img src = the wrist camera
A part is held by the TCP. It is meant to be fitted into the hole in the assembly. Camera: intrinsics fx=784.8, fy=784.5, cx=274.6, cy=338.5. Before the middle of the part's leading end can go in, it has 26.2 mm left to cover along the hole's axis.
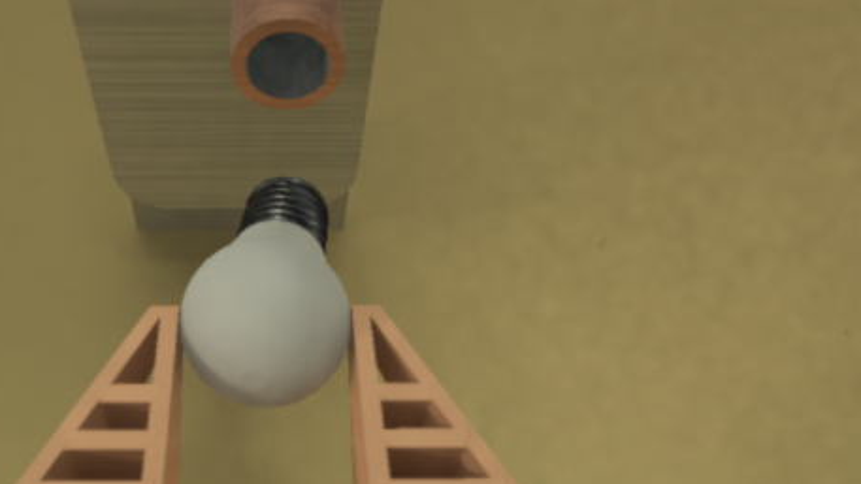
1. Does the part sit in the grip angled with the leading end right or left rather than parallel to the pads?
right

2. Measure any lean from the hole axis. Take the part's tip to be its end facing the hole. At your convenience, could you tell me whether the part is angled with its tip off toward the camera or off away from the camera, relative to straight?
Away

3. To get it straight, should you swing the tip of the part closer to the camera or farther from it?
closer

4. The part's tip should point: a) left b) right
a

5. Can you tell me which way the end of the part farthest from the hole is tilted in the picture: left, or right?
Left

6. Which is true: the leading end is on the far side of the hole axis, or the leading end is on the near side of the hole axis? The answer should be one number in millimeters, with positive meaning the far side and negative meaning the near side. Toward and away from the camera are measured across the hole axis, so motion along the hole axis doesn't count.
6.7

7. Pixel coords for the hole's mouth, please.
(287, 67)

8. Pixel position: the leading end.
(287, 212)

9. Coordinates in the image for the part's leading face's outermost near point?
(288, 175)

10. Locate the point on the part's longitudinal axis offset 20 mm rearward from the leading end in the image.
(273, 284)

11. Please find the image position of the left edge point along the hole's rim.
(245, 68)

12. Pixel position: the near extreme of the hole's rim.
(287, 31)

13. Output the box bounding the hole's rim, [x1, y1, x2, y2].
[245, 32, 330, 99]

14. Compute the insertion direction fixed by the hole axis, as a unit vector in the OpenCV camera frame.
[-0.01, -0.87, 0.49]

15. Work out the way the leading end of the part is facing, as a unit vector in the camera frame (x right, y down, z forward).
[0.11, -0.64, 0.76]

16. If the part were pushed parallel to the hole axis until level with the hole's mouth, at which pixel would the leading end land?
(284, 97)
